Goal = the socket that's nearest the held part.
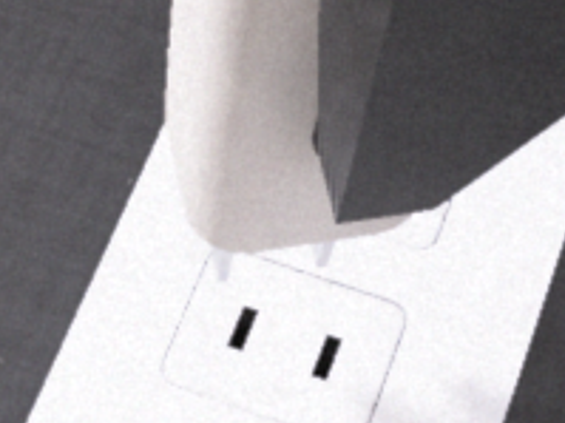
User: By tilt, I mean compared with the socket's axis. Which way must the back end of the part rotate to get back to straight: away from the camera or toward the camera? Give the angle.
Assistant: Away from the camera, 3°
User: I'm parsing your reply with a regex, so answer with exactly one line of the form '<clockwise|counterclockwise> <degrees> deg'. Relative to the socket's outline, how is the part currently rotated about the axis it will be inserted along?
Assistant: counterclockwise 31 deg
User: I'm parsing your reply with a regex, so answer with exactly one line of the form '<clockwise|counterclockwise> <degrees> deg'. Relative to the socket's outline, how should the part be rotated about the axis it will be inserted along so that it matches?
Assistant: clockwise 31 deg
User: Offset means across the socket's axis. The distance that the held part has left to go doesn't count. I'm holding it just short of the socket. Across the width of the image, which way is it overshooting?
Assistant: To the left.
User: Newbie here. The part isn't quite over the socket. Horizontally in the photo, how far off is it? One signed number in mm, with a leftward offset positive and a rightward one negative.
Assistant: +5.6 mm
